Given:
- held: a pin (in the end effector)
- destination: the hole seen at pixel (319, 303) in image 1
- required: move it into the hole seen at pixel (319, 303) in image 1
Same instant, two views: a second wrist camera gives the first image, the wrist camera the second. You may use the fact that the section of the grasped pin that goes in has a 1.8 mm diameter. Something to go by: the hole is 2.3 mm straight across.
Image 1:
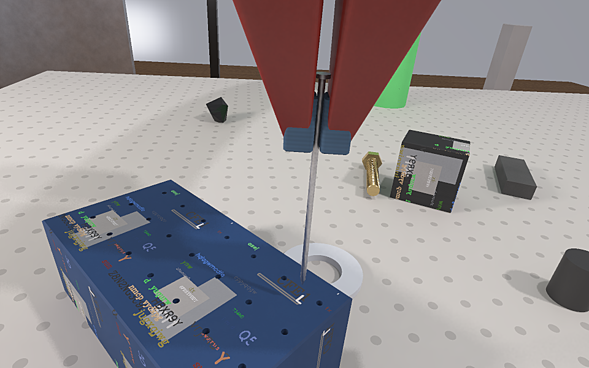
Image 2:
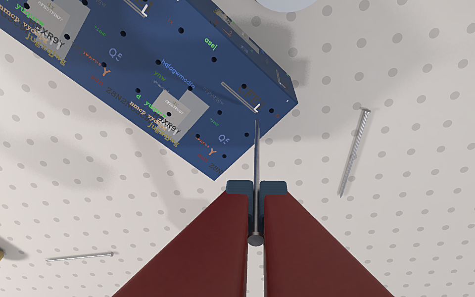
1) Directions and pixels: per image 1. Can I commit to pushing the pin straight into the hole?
No. Move the pin 6.5 mm to the right and 0.9 mm further from the camera. Then slide it straight in.
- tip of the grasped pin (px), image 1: (302, 284)
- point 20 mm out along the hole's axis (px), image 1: (325, 257)
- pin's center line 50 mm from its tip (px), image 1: (316, 143)
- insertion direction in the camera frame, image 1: [-0.07, 0.88, 0.48]
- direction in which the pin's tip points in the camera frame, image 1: [-0.07, 0.88, 0.48]
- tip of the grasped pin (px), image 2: (257, 118)
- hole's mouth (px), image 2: (271, 110)
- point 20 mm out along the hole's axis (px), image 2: (273, 130)
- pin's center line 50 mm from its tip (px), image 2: (256, 191)
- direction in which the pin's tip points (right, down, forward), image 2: [0.05, -0.53, 0.85]
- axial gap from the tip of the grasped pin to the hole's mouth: 8.1 mm
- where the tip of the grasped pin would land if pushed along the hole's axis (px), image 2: (257, 111)
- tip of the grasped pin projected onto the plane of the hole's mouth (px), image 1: (300, 302)

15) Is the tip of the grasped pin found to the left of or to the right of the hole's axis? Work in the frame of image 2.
left
